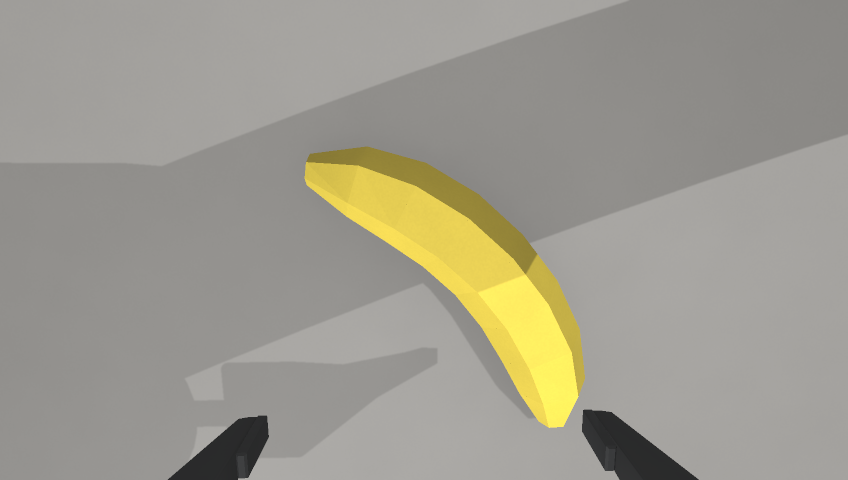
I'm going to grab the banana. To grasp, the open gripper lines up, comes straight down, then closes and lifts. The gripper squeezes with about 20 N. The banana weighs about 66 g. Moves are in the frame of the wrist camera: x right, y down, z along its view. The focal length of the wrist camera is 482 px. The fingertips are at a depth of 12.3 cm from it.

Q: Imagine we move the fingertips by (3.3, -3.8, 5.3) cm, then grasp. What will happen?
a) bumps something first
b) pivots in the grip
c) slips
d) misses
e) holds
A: e

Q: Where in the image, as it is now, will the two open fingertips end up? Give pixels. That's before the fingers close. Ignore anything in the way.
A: (405, 266) and (624, 263)

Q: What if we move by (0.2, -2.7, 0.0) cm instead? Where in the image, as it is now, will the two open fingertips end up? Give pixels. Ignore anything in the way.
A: (276, 319) and (590, 314)

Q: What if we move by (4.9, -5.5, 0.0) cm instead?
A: (463, 209) and (774, 205)

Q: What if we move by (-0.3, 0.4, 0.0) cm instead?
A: (255, 440) and (569, 434)

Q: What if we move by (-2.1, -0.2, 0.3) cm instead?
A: (191, 413) and (499, 407)
